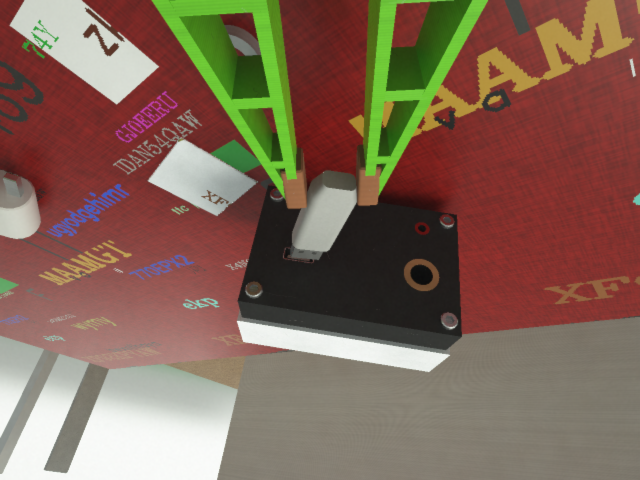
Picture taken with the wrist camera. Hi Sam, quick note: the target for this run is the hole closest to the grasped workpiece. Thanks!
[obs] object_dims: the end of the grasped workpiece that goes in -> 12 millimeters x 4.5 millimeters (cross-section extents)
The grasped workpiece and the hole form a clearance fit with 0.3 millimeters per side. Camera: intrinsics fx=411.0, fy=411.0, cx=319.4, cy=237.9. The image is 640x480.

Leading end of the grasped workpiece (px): (304, 253)
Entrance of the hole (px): (299, 255)
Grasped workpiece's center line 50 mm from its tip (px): (338, 182)
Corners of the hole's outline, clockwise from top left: (285, 247), (314, 252), (312, 262), (283, 258)
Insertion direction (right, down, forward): [-0.07, 0.51, 0.86]
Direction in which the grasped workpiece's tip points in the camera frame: [-0.24, 0.47, 0.85]
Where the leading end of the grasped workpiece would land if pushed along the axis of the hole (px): (304, 261)
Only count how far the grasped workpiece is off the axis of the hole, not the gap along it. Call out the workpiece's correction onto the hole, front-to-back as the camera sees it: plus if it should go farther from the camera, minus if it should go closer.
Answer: +2.7 mm
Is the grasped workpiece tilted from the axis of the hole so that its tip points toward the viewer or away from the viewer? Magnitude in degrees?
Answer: Away, 1.3°
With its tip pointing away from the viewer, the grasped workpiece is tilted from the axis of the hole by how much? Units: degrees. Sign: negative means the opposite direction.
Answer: 1.3
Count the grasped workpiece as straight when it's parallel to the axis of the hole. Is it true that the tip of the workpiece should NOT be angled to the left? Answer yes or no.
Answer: yes
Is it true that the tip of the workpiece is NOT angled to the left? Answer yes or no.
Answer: no
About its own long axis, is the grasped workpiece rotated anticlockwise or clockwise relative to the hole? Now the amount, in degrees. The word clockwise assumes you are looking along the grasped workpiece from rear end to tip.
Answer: Anticlockwise, 9.0°
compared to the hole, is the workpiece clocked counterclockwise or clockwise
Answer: counterclockwise
